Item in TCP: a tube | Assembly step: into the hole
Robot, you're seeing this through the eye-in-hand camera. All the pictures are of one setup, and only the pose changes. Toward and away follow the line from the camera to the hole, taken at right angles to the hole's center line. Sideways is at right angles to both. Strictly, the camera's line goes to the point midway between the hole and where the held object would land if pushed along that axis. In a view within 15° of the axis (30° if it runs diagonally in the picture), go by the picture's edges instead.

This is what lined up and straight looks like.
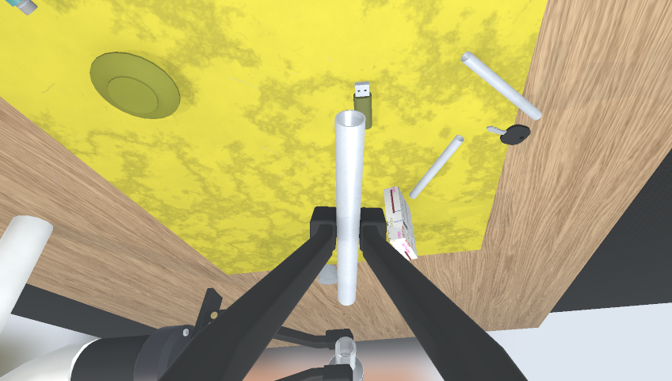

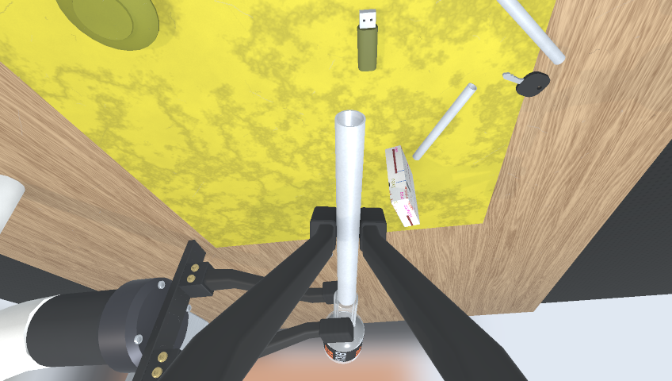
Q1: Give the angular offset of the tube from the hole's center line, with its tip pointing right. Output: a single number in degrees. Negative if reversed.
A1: 2
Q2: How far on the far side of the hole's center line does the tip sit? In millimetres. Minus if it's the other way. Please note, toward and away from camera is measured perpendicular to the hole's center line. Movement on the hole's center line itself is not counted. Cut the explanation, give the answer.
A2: -6.2
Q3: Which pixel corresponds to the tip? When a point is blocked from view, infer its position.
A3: (346, 297)
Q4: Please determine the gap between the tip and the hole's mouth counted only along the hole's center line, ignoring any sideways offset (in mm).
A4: 12.1 mm

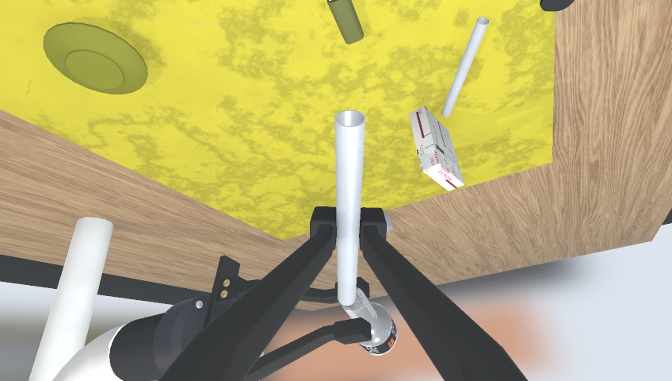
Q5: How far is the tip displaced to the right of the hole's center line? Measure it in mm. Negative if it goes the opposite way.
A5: -1.0
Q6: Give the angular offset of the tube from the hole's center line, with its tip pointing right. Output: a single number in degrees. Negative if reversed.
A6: -16
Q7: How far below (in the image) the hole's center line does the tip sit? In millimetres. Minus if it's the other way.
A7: 1.8
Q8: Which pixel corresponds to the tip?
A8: (346, 297)
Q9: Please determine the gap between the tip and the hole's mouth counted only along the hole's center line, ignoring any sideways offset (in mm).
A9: 7.3 mm

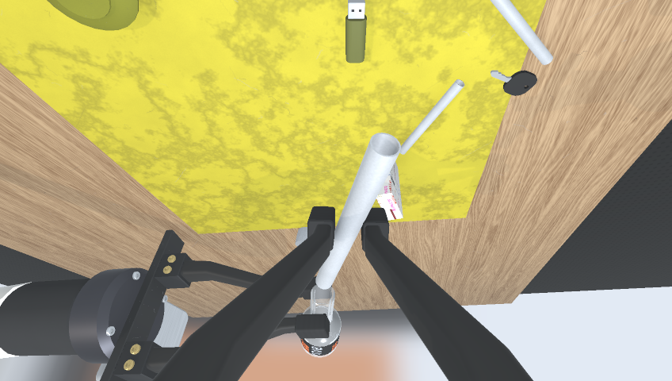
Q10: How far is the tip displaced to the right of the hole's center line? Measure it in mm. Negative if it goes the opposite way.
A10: 0.2
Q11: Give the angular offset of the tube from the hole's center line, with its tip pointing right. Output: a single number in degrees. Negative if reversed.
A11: -8
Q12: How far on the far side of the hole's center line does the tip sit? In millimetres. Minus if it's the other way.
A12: 2.1
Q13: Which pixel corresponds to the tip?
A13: (324, 280)
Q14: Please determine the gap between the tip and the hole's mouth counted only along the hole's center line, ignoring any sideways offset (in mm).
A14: 10.9 mm

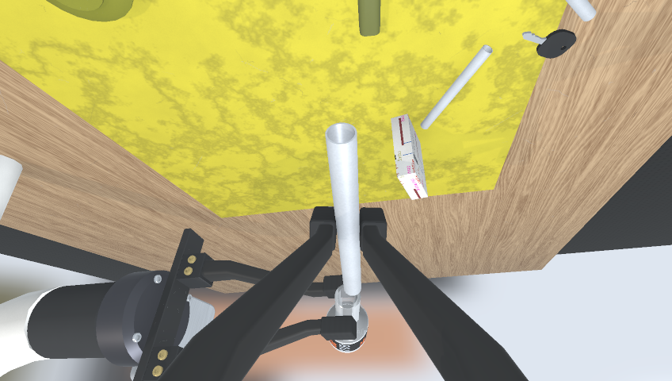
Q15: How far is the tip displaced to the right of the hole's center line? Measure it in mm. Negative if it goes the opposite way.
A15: 2.3
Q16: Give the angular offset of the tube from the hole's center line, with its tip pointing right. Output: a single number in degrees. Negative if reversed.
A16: 3
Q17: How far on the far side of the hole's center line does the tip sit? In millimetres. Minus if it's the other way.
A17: 4.2
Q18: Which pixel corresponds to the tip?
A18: (352, 287)
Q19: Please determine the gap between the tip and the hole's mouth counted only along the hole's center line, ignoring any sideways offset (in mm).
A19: 1.2 mm

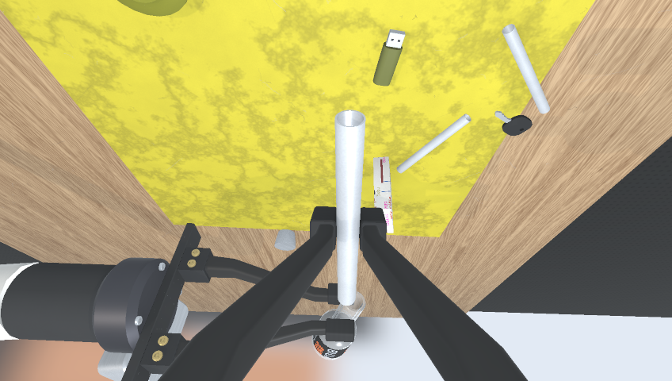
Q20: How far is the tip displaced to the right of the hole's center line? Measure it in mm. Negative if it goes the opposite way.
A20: -4.7
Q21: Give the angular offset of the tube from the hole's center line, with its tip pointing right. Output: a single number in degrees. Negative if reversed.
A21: 14
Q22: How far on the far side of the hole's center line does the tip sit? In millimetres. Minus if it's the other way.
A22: -15.1
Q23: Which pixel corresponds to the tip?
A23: (346, 297)
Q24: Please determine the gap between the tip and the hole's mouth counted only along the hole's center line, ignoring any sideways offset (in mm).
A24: 24.9 mm

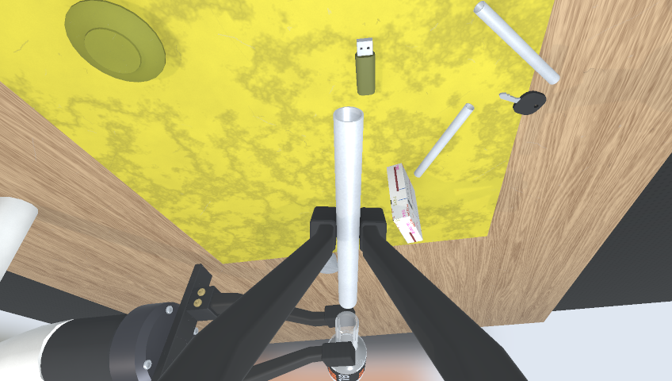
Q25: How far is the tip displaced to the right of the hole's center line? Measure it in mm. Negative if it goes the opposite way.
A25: 0.1
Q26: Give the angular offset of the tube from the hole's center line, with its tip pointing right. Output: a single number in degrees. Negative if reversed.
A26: 1
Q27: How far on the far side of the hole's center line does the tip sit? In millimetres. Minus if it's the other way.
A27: -1.4
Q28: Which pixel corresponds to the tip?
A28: (347, 300)
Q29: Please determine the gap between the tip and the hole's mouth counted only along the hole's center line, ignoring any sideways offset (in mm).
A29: 26.8 mm

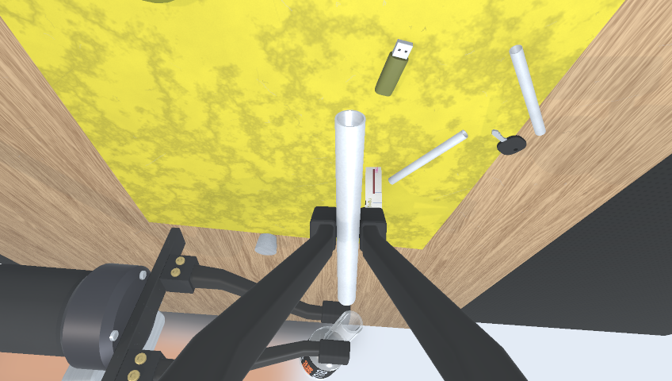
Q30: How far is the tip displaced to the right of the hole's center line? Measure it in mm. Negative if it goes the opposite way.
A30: -11.0
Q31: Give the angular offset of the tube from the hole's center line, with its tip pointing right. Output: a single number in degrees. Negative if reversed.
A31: 19
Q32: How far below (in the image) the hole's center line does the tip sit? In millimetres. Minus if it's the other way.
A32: -2.6
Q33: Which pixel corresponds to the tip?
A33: (346, 297)
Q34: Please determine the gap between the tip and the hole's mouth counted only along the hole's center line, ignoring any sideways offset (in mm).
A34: 21.8 mm
